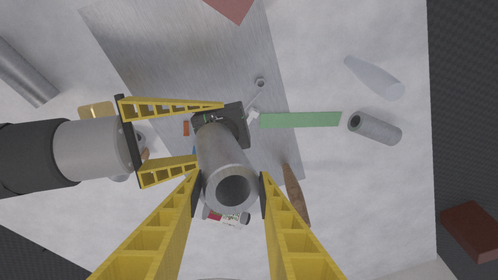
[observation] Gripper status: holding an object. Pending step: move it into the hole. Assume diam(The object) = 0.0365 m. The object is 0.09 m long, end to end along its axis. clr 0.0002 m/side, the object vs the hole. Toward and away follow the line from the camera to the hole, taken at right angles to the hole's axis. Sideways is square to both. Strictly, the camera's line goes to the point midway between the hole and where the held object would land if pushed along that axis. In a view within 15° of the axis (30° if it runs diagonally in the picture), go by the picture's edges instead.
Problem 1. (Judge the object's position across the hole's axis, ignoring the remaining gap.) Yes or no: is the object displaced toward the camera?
No
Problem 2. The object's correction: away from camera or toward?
Toward the camera.
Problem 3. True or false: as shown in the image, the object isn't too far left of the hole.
False
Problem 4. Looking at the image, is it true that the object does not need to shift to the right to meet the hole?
No
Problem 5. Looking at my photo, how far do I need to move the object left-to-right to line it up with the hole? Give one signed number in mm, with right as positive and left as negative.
+4.0 mm
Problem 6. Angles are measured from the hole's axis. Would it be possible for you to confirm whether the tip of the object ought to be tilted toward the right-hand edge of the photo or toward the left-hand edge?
It ought to be tilted toward the right-hand edge.
